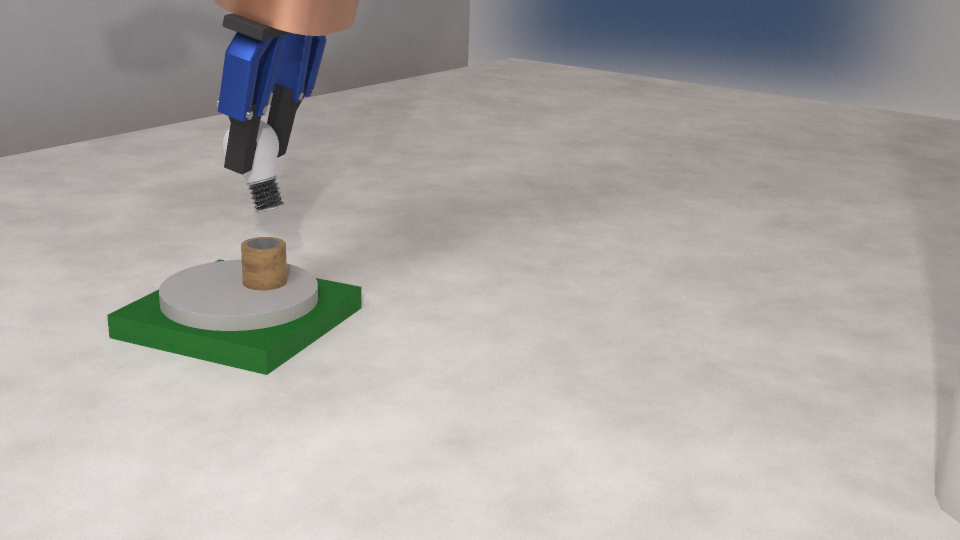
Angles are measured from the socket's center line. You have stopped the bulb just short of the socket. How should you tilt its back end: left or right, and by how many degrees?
Right, 14.3°
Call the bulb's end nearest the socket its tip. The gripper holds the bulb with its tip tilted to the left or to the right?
The tip is tilted to the right.
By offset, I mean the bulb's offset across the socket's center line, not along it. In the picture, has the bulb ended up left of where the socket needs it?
No
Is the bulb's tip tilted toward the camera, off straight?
Yes.
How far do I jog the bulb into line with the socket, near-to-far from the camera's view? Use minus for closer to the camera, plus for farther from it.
-9.1 mm
